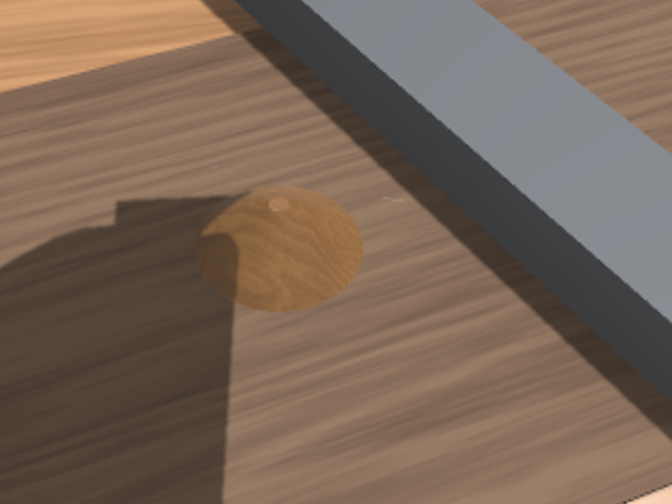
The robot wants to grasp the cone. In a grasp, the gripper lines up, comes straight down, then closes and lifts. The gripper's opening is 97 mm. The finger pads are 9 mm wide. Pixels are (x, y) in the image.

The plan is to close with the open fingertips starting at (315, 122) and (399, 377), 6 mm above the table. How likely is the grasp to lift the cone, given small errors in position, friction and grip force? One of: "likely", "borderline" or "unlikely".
unlikely
